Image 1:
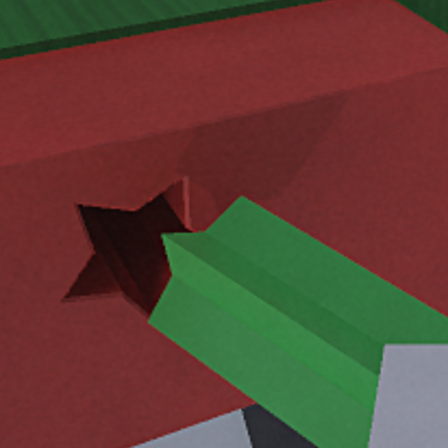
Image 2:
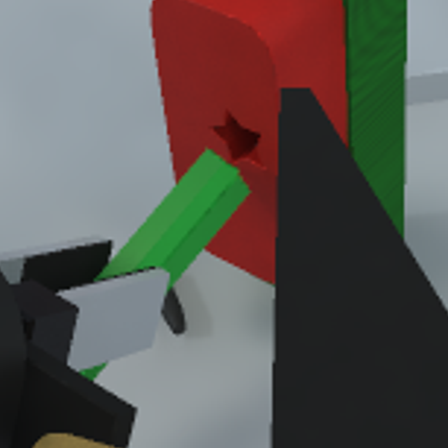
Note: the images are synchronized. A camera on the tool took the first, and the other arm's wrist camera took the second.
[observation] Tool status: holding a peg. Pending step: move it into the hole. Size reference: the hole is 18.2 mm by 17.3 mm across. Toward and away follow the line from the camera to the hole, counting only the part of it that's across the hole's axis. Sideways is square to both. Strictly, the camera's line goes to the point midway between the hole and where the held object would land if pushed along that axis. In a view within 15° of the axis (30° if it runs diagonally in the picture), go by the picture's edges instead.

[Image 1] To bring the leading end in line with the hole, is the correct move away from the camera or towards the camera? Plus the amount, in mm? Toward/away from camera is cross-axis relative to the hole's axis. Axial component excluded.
1.6 mm towards

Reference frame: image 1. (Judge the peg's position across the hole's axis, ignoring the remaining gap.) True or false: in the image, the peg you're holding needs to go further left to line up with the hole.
True

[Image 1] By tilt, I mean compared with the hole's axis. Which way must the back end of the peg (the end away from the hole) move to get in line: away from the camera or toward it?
Toward it

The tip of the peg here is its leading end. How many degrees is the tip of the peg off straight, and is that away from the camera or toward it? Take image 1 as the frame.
10.5°, toward the camera

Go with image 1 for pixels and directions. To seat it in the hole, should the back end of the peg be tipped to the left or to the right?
left

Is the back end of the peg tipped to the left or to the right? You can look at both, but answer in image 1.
right
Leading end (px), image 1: (204, 265)
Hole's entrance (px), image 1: (144, 253)
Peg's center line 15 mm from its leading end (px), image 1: (297, 326)
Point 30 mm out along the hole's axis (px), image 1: (239, 405)
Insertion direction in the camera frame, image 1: [-0.53, -0.45, 0.72]
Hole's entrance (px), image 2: (238, 141)
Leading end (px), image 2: (226, 167)
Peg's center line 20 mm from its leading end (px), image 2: (177, 225)
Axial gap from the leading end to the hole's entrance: 5.7 mm
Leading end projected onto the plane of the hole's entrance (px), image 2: (239, 155)
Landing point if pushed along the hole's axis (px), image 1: (188, 241)
